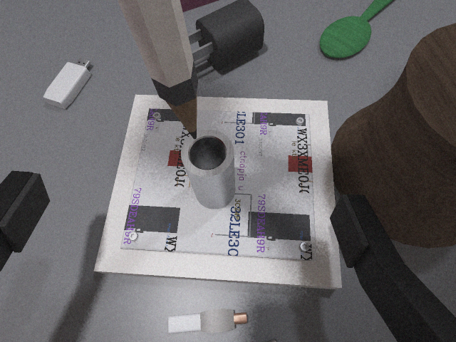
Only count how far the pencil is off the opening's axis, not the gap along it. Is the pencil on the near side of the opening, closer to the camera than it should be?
Yes
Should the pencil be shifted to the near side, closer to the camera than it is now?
No
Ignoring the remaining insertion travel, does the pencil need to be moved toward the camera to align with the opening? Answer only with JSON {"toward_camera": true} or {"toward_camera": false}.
{"toward_camera": false}
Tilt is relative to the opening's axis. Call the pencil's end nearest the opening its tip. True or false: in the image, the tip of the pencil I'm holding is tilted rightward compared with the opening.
True
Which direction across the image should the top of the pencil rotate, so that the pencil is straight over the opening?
Right
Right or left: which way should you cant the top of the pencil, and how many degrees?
Right, 1.7 degrees
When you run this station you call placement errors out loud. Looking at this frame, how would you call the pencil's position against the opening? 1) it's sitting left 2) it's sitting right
1
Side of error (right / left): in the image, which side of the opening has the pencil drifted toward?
Left
